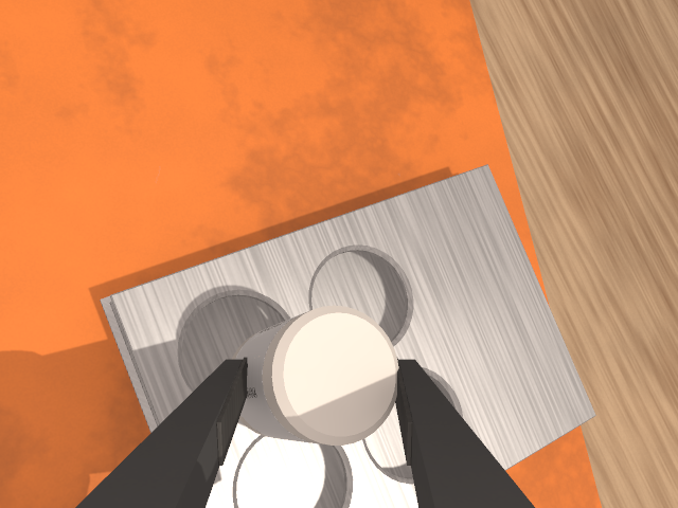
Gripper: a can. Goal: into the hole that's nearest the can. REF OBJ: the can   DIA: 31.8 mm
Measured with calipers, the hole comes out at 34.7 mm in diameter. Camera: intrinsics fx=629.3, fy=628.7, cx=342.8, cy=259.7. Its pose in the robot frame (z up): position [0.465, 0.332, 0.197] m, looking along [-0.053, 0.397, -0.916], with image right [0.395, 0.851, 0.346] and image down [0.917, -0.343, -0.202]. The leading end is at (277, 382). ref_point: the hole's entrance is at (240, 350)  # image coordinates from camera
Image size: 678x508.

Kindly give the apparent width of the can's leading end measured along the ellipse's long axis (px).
95 px
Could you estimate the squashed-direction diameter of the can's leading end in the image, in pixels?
89 px
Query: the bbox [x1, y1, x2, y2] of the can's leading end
[231, 335, 321, 430]
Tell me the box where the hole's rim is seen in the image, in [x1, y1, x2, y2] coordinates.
[182, 294, 295, 408]
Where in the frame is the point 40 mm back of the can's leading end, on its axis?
(328, 375)
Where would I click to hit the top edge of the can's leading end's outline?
(278, 335)
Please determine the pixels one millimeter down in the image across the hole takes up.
3.3
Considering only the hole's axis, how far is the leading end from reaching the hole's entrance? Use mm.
Hard to tell from nearly end-on: roughly 3 to 24 mm. A side view would help.
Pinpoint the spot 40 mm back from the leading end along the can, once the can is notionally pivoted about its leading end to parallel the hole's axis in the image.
(320, 377)
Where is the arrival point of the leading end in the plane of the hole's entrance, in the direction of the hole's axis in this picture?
(271, 382)
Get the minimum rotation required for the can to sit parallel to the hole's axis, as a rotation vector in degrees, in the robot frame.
[3, 0, 0]
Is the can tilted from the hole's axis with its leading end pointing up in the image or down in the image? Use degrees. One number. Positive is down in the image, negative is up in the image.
1.0
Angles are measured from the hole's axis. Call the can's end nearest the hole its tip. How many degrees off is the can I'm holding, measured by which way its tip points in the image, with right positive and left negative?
-3.0°
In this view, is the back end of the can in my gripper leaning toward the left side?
No
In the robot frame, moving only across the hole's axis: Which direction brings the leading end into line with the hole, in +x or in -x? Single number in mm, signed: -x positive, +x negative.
13
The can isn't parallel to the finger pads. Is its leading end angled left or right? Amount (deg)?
Left, 23.2°
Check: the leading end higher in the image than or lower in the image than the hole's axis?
Lower
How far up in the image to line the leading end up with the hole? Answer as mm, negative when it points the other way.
10
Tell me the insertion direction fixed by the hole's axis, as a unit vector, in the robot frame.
[0.00, 0.00, -1.00]
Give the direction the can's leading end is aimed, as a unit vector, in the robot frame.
[-0.01, -0.05, -1.00]
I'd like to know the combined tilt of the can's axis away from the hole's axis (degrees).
3.1°
